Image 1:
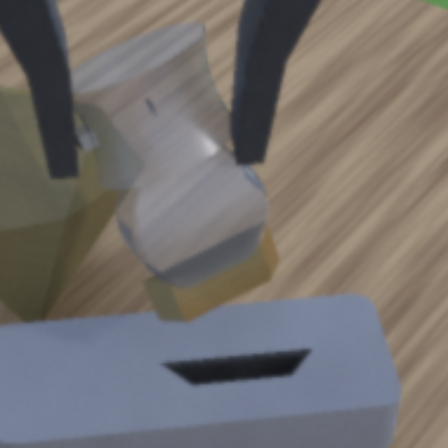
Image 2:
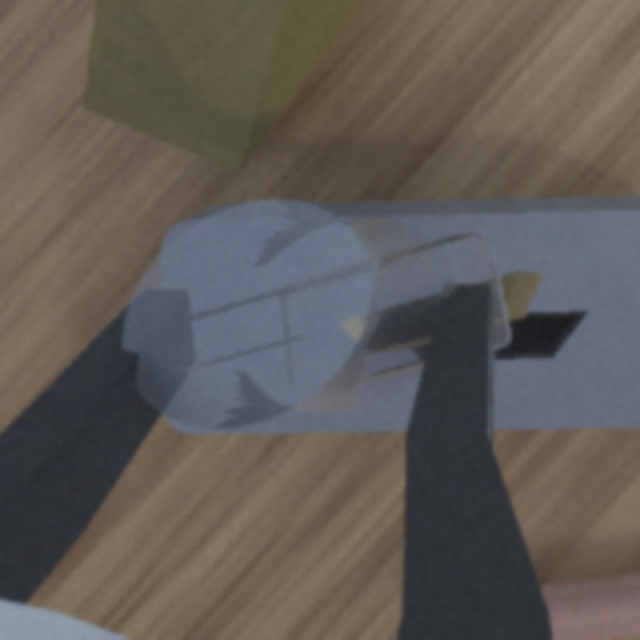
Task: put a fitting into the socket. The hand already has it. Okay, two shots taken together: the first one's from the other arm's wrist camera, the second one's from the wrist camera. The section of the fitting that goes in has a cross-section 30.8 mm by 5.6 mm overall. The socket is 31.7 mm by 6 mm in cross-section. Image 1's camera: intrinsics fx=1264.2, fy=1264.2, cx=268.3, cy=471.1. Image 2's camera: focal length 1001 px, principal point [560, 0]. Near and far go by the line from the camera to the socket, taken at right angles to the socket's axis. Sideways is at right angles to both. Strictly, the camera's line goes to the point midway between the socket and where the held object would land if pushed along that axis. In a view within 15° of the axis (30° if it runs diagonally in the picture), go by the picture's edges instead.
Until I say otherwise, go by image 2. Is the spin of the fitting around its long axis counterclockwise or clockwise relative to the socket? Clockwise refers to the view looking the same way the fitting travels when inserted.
counterclockwise
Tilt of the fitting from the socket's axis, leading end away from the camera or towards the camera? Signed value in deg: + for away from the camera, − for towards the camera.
8
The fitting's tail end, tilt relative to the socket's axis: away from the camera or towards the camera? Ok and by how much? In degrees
8 degrees towards
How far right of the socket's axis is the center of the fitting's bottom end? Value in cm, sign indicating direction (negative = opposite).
-0.50
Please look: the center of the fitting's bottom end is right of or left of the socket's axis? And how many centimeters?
0.50 cm left
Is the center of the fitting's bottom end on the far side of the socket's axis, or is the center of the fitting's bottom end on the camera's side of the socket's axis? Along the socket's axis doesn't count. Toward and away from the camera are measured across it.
camera's side
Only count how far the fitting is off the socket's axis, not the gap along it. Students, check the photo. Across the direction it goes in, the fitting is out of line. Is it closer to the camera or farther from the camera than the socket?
Closer
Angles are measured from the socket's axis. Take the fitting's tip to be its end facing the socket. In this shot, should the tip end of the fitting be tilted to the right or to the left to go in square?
It should be tilted to the left.
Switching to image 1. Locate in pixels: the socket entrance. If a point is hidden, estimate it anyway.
[239, 368]
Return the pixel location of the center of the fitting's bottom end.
[225, 297]
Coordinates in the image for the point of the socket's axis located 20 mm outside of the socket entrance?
[241, 303]
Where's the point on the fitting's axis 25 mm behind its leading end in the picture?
[186, 198]
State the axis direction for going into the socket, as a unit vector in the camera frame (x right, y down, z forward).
[-0.04, 0.64, 0.77]
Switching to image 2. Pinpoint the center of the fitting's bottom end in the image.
[461, 316]
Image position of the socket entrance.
[486, 336]
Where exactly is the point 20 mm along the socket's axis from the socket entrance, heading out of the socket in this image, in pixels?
[473, 374]
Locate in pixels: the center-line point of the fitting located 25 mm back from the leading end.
[384, 314]
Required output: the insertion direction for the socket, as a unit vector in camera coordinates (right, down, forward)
[0.02, 0.05, 1.00]
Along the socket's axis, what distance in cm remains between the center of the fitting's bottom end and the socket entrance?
1.53 cm
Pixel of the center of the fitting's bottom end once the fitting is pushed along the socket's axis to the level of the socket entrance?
[471, 292]
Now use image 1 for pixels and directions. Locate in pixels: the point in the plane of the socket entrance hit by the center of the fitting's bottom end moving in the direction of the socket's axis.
[224, 346]
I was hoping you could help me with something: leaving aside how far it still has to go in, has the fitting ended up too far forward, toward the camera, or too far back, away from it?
back
